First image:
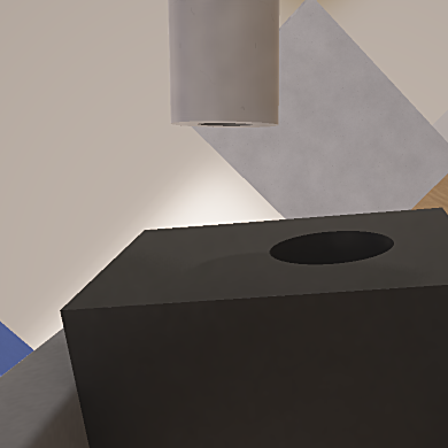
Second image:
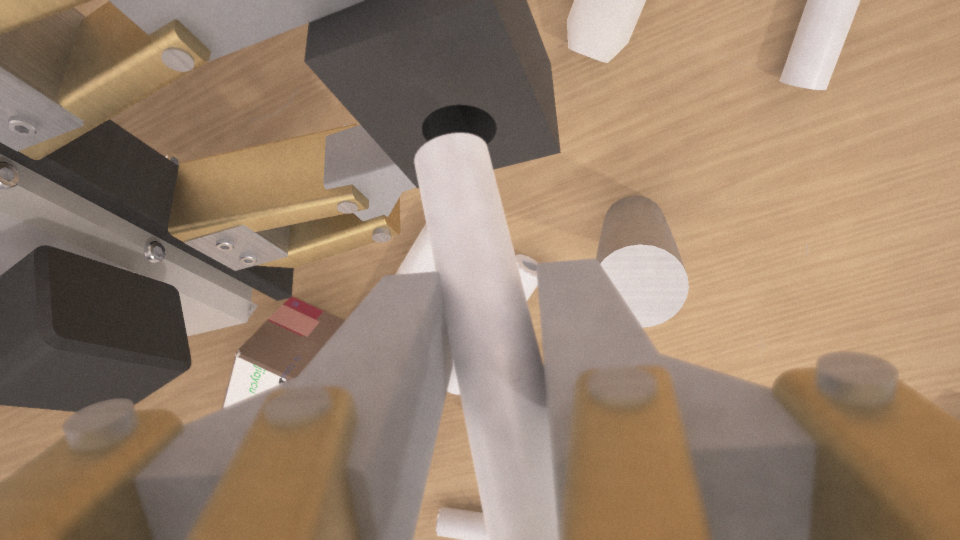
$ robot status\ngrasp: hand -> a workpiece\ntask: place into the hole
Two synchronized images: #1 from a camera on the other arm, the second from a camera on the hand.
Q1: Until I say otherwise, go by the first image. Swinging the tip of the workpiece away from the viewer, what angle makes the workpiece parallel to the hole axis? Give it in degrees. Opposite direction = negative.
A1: +8

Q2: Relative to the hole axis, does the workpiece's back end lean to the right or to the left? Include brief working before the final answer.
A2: Tip at (225,124)
10 mm back along its center line: (224,20)
If it were straight, that would be at (212,19)
The difference has a component of 10.3 px to the right
At about 10.14 px/mm, that's 10.3 / 10.14 = 1.0 mm
Its back end leans asin(1.0 / 10) = 6° that way, so its tip points to the left
Final answer: Right

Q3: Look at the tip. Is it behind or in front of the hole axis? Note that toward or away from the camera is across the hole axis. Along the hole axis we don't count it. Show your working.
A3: The first image: tip at (225,124), hole at (331,246)
The second image: tip at (451,156), hole at (459,129)
Let g be the gap along the axis, d the offset away from the first image's camera, and s the offset to the right in the first image
s ≈ -9.7 mm
In the first image it looks 13.2 mm out along the axis: 0.97 g + 0.26 d + 0.02 s = 13.2
In the second image it looks -1.3 mm across the axis (right is positive): 0.89 d + 0.45 s = -1.3
Solving: g = 12.9 mm, d = 3.4 mm
Final answer: Behind

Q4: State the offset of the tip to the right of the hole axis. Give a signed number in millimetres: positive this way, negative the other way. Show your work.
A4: Tip at (225,124), hole at (331,246)
Gap along the axis ≈ 12.9 mm
Pushed straight in, it lands at (239,246)
Its miss has a component of 91.5 px to the left
Scale that way ≈ 9.39 px/mm
Offset = 91.5 / 9.39 = 9.7 mm
Final answer: -9.7
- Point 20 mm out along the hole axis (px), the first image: (316,41)
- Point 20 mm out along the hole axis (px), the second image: (461,231)
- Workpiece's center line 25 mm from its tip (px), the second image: (486,312)
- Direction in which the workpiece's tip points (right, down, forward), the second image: [-0.21, -0.90, 0.39]
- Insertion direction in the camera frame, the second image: [-0.03, -0.90, 0.43]
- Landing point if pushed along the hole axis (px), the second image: (450,88)
